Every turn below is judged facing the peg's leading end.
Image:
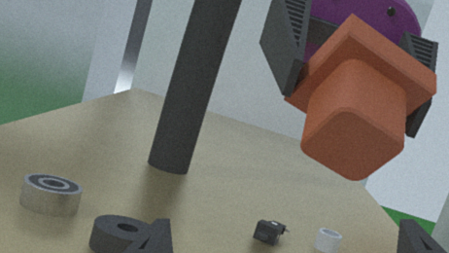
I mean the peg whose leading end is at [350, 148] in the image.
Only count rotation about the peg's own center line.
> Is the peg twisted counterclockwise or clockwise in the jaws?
clockwise
